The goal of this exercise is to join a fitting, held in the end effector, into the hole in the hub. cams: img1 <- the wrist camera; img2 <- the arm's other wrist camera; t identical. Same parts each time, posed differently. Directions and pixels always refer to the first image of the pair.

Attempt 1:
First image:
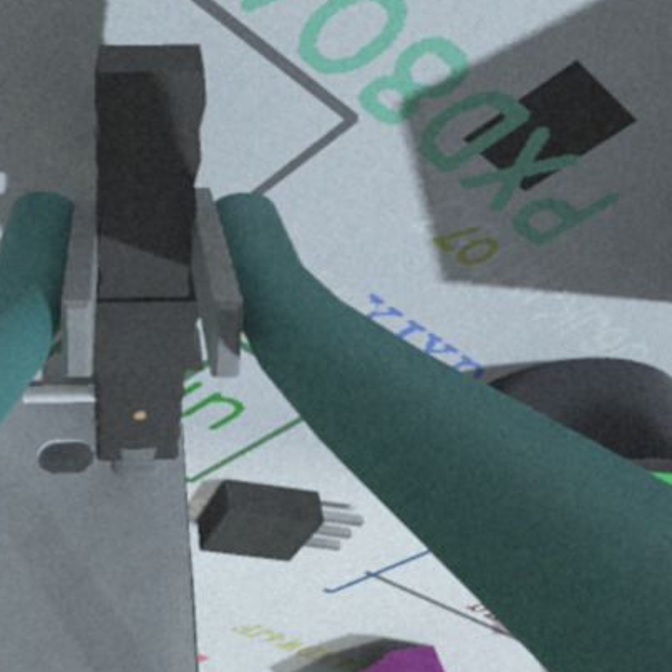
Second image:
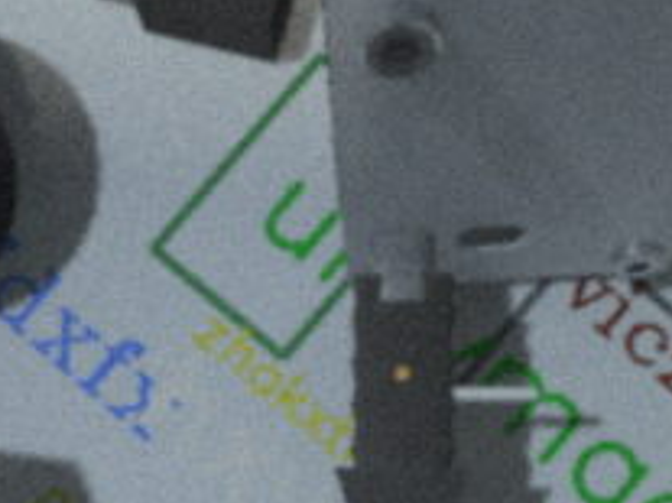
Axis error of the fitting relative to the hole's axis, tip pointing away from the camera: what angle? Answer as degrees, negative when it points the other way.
0.7
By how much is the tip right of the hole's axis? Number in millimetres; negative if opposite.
10.0
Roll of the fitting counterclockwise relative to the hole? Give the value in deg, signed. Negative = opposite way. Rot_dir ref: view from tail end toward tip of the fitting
1.5
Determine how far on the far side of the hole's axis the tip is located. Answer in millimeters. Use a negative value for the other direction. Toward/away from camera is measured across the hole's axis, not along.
-3.2
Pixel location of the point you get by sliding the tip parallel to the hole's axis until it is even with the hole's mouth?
(136, 466)

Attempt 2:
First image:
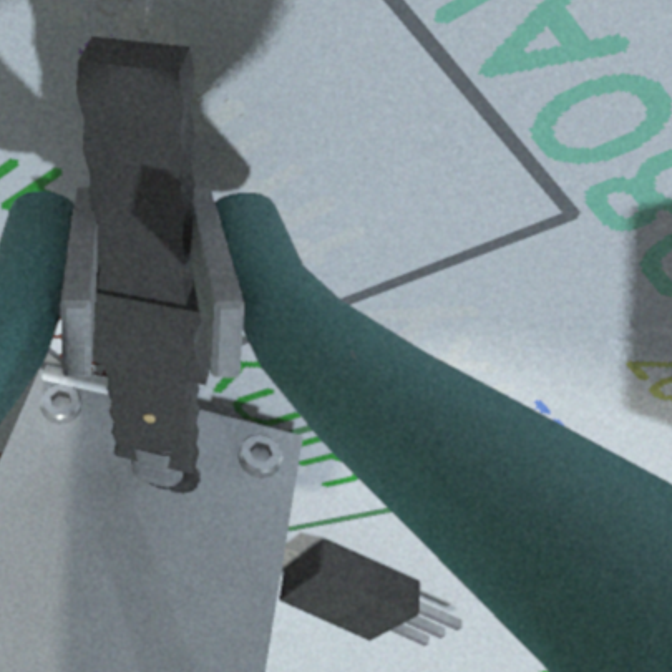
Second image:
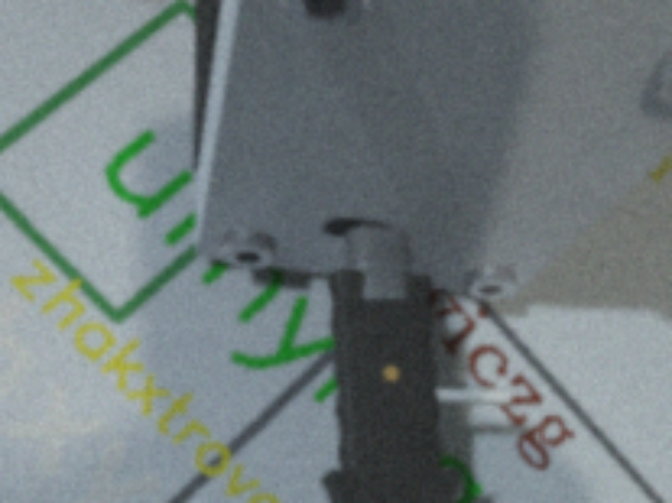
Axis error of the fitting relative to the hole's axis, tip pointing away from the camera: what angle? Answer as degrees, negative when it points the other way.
-0.9
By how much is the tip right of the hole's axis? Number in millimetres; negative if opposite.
-2.0
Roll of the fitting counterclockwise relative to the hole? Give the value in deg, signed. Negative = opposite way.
-0.1
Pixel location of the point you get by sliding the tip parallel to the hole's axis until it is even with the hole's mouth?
(157, 472)

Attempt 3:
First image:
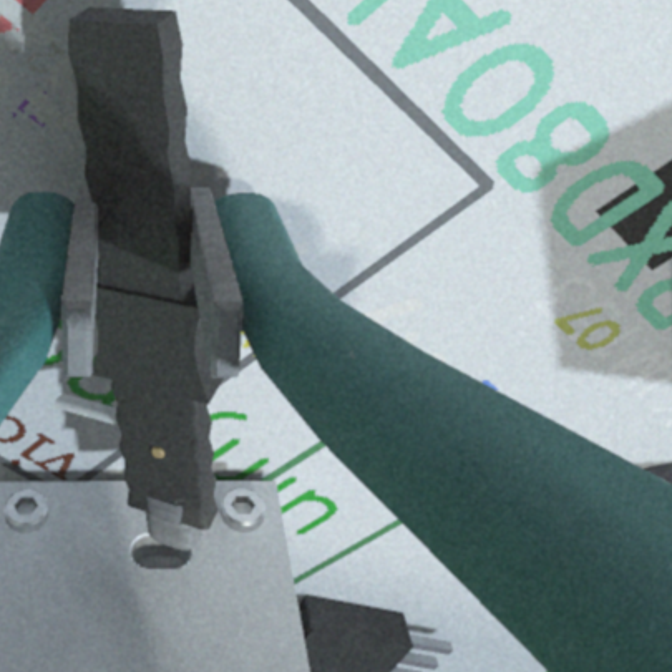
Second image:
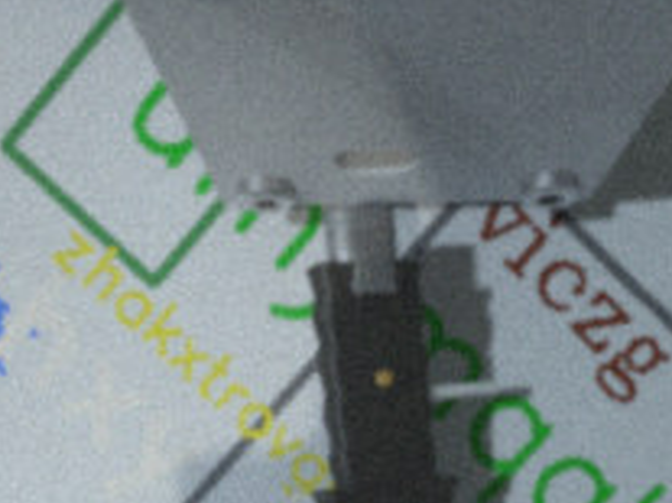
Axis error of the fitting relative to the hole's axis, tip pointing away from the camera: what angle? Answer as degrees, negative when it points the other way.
-5.1
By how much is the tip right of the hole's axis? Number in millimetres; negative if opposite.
1.8
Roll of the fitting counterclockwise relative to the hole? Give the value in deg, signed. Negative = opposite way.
-26.1
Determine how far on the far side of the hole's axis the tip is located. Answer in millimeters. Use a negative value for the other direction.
-0.7
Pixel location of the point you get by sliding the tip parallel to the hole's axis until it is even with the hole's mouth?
(173, 556)

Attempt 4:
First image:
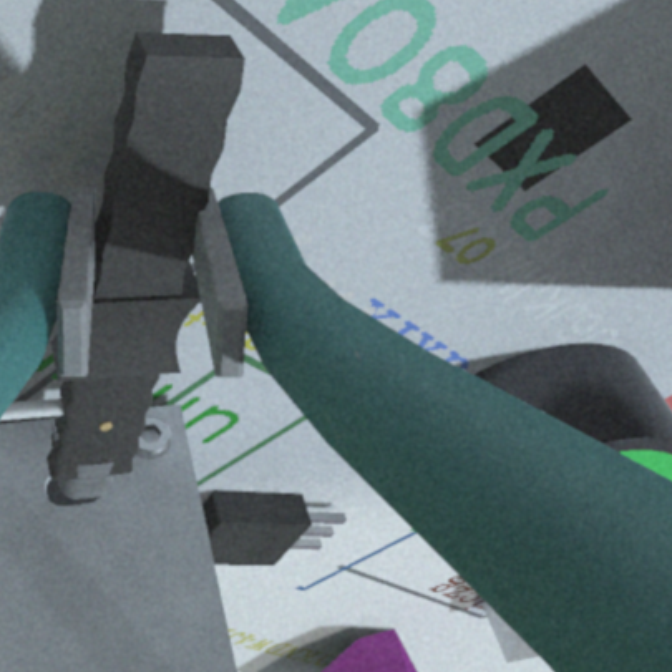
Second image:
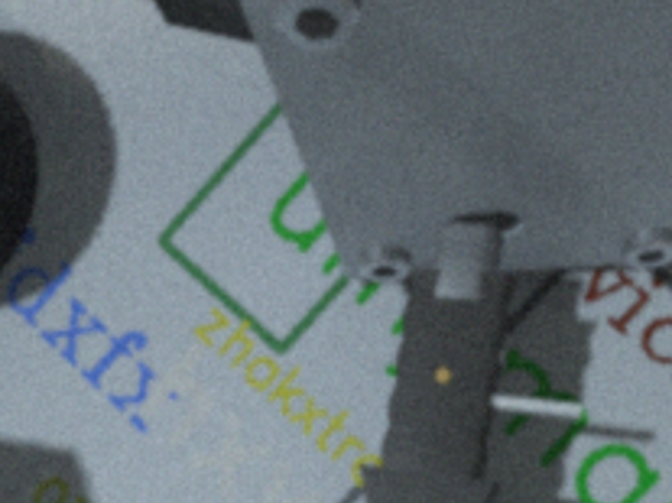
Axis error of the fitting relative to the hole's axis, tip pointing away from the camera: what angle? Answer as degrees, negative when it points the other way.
-3.9
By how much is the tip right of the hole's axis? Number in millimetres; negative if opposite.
1.5
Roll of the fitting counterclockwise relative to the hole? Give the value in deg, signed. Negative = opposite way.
4.8
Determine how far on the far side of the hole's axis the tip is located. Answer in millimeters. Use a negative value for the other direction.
-0.2
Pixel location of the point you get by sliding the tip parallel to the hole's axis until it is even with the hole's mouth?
(85, 487)

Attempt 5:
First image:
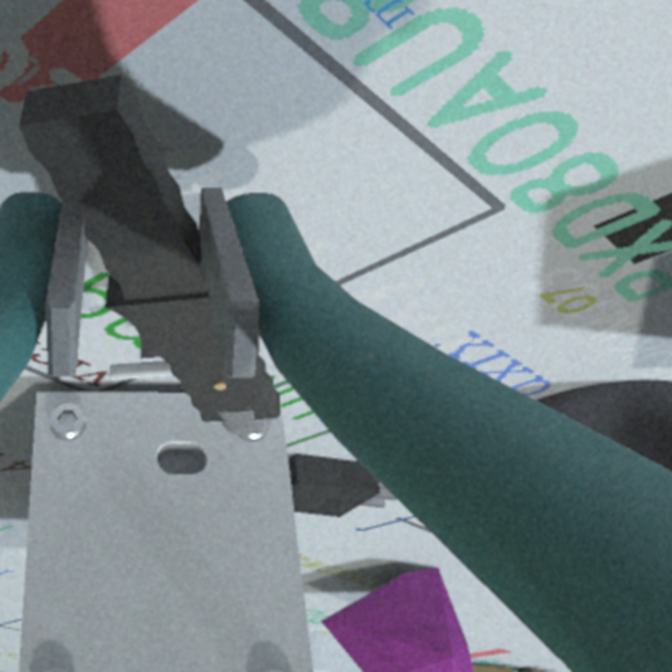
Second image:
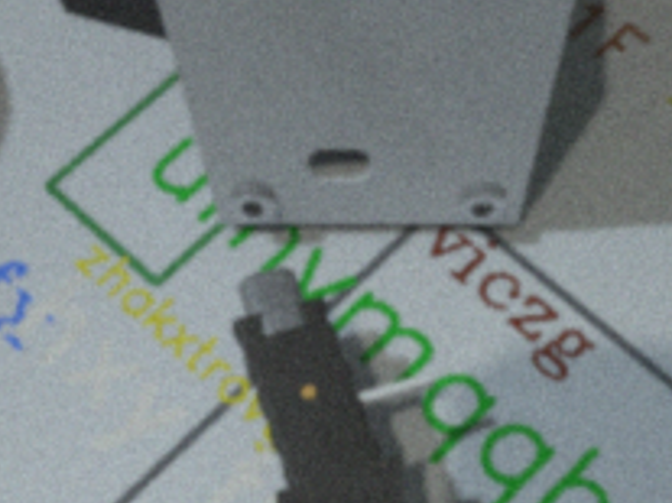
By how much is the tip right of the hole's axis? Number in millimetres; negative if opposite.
8.5
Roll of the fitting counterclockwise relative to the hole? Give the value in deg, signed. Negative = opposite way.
-5.4
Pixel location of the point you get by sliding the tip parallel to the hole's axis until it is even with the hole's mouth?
(235, 462)
